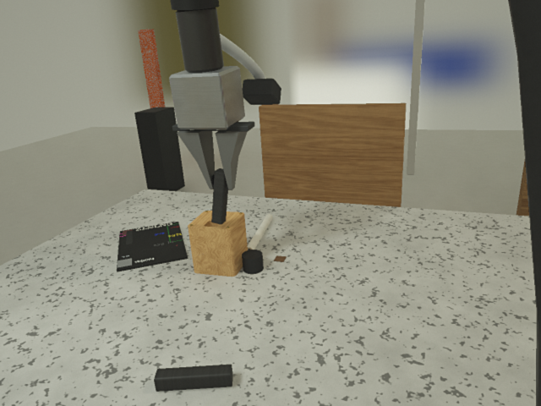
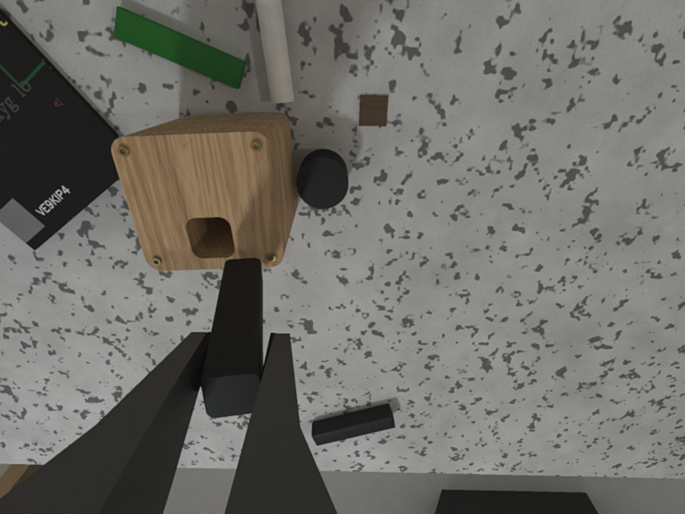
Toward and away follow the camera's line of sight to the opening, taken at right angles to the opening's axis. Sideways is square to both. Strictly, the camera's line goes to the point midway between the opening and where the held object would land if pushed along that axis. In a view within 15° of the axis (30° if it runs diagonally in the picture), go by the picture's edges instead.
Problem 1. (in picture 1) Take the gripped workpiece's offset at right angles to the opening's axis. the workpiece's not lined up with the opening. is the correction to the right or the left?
to the left

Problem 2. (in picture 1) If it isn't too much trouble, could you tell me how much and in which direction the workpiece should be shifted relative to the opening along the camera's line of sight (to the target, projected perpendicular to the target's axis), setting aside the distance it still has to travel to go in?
19 mm away from the camera

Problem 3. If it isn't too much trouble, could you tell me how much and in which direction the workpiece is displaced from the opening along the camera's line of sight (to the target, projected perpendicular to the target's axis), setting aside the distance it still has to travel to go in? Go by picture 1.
19 mm toward the camera

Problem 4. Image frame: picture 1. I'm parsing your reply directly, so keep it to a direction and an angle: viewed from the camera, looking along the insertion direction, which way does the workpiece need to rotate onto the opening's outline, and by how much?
counterclockwise 3°

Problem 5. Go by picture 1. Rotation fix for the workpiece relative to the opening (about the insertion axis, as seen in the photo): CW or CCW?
CCW

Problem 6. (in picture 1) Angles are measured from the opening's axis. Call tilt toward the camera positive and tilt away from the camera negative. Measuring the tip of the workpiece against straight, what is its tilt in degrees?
-4°

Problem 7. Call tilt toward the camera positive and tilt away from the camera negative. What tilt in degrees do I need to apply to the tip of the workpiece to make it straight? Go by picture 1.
+4°

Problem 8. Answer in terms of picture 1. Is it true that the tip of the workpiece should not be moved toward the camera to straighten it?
No

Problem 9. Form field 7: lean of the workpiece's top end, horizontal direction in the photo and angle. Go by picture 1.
Right, 9°
